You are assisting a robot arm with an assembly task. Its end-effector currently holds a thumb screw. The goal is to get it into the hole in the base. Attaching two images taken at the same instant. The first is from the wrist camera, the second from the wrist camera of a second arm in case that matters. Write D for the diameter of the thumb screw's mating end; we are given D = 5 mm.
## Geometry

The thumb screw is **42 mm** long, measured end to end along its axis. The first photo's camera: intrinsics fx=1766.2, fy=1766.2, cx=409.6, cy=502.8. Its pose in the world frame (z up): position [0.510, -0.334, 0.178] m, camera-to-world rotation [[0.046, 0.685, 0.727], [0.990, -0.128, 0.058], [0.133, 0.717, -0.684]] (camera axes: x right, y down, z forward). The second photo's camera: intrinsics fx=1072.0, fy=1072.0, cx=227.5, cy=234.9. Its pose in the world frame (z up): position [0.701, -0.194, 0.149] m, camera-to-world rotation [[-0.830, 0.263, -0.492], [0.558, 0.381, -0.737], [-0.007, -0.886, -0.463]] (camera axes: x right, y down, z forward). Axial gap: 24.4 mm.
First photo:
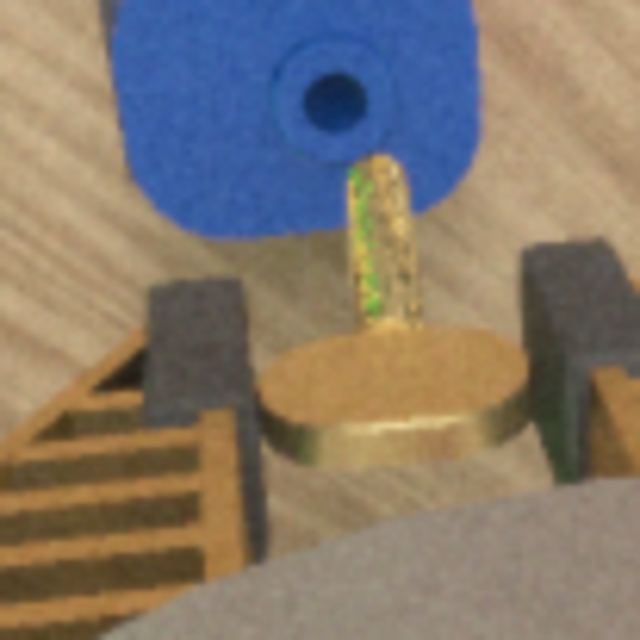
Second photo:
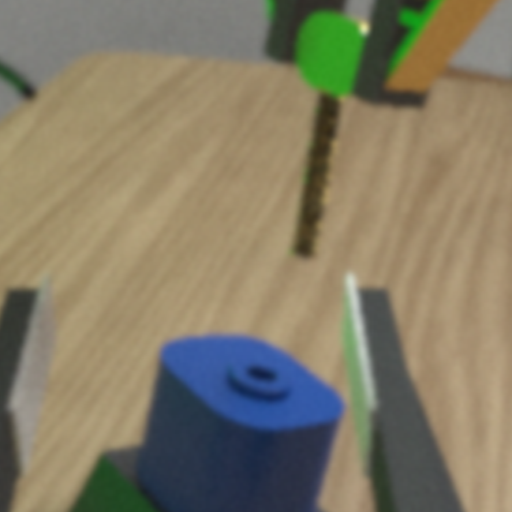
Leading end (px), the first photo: [377, 180]
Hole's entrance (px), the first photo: [336, 104]
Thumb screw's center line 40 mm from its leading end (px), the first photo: [398, 428]
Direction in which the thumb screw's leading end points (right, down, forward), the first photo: [-0.05, -0.55, 0.83]
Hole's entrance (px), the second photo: [261, 373]
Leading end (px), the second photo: [303, 255]
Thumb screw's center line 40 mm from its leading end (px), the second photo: [342, 27]
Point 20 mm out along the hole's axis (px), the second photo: [285, 274]
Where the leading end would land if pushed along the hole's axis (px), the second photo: [272, 376]
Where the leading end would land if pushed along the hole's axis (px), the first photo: [351, 87]

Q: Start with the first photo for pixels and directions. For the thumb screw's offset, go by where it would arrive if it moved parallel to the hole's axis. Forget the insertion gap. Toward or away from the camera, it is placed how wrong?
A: Too much toward the camera

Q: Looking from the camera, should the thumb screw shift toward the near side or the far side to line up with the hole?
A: Far side

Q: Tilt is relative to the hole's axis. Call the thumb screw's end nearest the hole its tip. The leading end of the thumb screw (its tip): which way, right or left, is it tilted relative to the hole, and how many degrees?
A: Right, 4.3°

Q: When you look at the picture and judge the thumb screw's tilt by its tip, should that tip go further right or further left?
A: The tip should go further left.

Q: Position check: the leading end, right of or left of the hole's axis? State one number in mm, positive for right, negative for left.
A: 2

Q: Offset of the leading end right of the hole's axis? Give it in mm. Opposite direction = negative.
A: 2

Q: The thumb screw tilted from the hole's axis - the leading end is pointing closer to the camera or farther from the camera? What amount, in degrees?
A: Closer, 1.0 degrees

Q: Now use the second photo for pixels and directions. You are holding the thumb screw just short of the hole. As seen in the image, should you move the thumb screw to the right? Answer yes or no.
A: No
